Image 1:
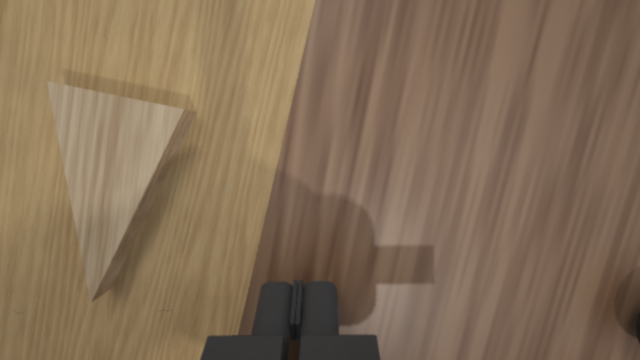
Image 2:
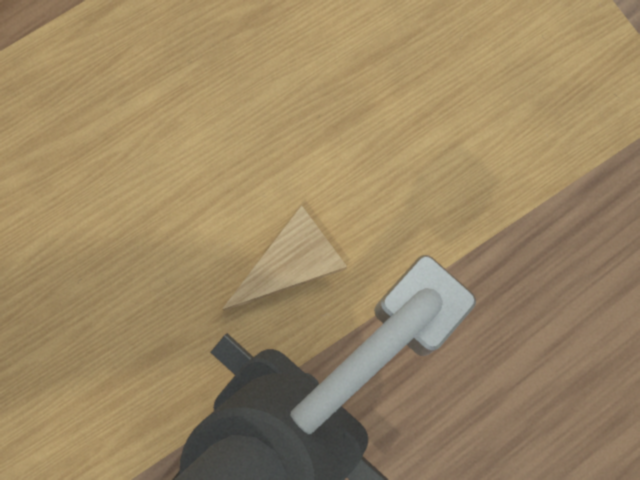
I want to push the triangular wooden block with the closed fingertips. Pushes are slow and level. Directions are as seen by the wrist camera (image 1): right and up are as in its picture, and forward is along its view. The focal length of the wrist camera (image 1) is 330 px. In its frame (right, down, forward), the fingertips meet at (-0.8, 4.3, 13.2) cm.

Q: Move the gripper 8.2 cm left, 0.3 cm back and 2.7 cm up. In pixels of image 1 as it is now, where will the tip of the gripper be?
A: (88, 220)

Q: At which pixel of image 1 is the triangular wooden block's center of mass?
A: (117, 166)

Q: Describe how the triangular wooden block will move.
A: It slides, and turns clockwise by about 40° (seen from above).

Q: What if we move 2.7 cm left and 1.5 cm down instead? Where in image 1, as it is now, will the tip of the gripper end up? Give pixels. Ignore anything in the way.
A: (232, 324)
